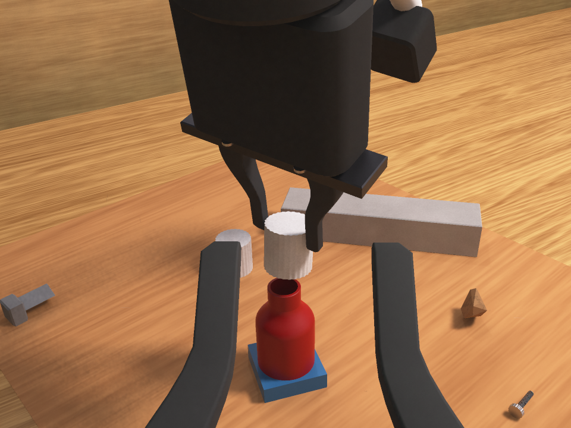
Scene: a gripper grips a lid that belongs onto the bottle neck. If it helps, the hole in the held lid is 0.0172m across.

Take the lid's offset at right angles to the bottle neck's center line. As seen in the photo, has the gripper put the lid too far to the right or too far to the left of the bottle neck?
It has put it too far to the right.

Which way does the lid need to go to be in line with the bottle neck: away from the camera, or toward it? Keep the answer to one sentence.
It needs to go toward the camera.

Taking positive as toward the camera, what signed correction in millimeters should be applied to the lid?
+2 mm

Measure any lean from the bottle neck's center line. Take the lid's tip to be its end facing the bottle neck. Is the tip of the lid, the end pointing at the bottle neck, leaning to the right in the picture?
No

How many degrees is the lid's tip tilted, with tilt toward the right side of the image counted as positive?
-3°

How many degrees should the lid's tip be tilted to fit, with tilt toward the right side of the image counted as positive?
3°

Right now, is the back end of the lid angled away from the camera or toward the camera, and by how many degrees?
Away from the camera, 4 degrees
